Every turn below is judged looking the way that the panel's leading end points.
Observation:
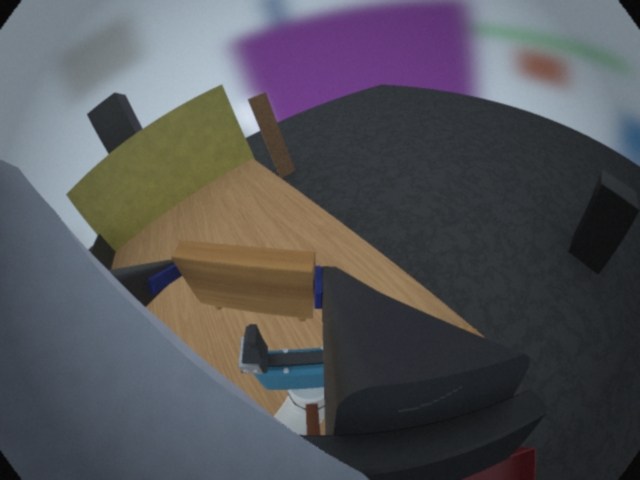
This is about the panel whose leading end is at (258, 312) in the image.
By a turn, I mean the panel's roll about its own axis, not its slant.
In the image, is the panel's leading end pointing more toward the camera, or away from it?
Away
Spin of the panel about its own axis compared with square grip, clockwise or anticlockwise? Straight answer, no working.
Clockwise
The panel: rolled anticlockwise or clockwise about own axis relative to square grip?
Clockwise
